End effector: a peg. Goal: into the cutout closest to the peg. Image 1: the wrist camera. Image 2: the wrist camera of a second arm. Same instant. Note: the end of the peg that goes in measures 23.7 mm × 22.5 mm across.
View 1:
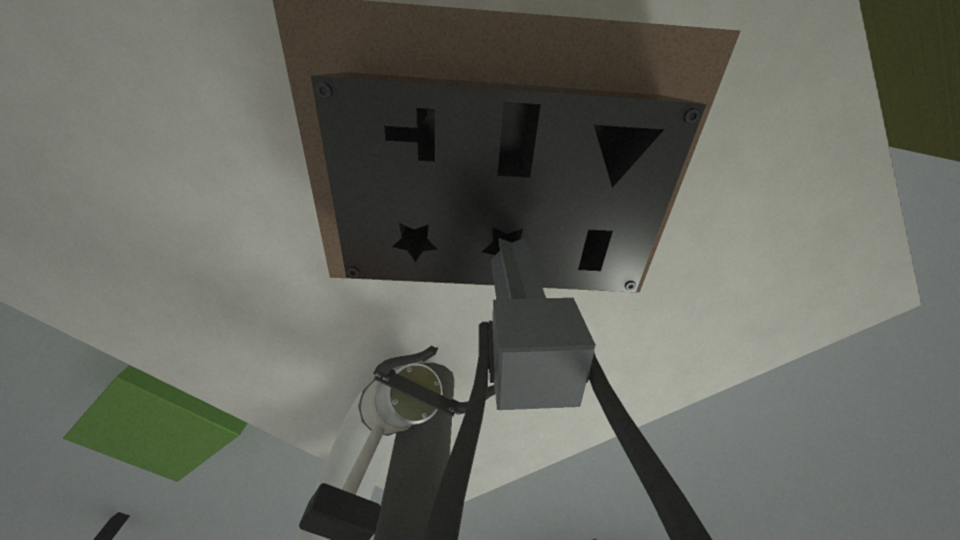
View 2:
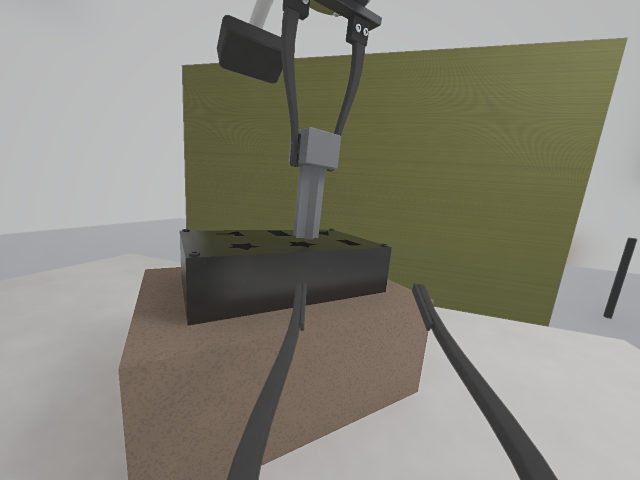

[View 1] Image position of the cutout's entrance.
(505, 246)

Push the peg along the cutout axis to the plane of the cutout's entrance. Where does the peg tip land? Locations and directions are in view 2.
(304, 244)

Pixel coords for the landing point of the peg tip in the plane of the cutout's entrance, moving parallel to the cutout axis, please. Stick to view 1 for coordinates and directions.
(510, 248)

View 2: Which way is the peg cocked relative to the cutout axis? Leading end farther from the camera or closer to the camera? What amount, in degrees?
1° closer

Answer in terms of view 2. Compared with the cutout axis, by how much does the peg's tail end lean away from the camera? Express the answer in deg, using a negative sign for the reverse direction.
+1

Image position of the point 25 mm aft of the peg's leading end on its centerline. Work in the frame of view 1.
(517, 277)

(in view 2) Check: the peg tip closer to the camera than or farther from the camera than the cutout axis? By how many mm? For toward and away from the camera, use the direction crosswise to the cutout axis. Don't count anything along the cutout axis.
0.4 mm farther

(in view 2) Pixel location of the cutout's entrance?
(301, 244)

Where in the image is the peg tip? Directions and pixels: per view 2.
(305, 237)

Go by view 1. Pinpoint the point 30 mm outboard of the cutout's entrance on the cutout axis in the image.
(509, 273)

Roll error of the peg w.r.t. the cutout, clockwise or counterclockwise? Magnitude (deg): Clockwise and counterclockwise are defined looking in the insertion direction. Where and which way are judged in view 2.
4° counterclockwise

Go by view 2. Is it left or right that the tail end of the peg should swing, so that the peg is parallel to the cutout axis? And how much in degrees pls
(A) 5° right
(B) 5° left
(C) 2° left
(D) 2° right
C

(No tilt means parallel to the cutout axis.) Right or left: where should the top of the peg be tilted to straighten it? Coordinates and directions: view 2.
left

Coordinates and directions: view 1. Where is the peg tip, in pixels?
(511, 253)

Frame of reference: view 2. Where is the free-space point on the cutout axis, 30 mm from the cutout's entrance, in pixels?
(303, 211)

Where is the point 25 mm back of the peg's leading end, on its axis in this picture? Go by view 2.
(308, 210)

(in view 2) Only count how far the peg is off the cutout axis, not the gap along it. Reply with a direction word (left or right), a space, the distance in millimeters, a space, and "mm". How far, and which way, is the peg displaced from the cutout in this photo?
right 3.0 mm

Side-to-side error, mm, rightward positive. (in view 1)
2.5 mm

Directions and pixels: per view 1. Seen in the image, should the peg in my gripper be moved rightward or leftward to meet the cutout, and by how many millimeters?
Leftward, 2.5 mm
